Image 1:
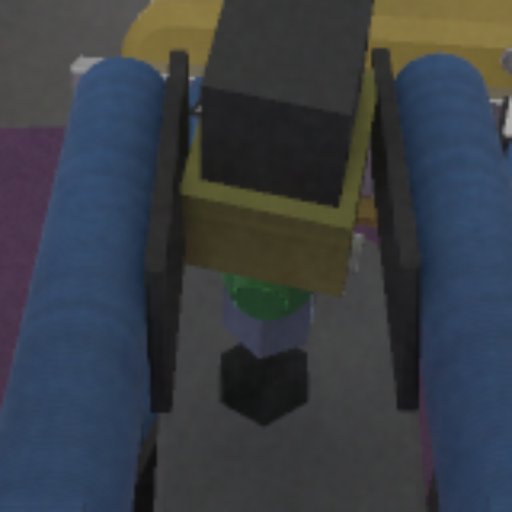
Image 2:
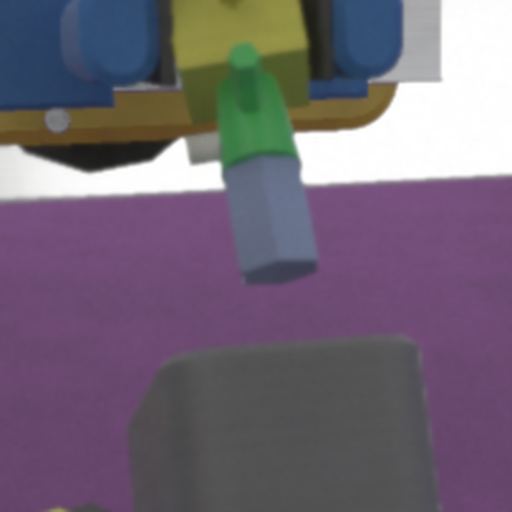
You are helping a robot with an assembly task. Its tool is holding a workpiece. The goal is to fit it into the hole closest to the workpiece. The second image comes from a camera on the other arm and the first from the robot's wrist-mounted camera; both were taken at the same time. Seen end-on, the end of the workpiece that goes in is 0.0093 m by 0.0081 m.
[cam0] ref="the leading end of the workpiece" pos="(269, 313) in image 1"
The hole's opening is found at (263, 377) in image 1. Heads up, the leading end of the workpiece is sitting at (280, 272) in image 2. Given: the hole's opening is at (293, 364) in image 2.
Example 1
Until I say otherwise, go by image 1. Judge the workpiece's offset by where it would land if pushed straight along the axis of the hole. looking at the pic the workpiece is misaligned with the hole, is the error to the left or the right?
to the right

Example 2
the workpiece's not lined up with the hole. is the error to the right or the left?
to the right

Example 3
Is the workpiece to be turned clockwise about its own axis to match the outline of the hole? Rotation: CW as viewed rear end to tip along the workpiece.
No

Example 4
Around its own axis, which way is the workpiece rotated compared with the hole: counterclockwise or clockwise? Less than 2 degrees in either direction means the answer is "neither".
Clockwise

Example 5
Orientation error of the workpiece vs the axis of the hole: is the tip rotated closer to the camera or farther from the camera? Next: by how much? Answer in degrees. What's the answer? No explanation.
Farther, 5.5 degrees

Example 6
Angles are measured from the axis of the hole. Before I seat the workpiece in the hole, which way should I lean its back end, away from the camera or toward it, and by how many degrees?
Away from the camera, by 5.5 degrees.

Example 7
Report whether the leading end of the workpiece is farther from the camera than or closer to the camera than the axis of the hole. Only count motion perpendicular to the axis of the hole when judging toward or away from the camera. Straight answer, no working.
Farther

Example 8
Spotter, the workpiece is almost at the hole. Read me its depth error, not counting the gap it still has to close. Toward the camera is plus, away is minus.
-1.3 mm

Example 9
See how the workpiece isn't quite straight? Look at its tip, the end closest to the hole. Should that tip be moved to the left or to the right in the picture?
Right

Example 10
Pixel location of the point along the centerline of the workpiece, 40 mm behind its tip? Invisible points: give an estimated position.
(287, 79)

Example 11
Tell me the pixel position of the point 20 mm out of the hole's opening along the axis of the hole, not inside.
(260, 263)

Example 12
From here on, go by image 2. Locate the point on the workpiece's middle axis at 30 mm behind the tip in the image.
(234, 18)

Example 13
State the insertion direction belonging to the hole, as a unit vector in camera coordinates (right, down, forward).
[0.11, 0.97, -0.22]

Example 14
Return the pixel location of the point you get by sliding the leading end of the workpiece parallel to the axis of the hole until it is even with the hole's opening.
(290, 363)

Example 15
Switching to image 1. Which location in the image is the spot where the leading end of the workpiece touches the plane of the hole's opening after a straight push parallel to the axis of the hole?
(270, 365)

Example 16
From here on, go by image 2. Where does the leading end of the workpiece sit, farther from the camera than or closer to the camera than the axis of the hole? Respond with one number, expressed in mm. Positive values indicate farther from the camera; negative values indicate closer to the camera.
-1.4

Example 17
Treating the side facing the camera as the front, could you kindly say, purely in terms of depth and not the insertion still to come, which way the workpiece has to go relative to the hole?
Toward the back

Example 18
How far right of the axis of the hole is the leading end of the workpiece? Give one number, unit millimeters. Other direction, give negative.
-0.4
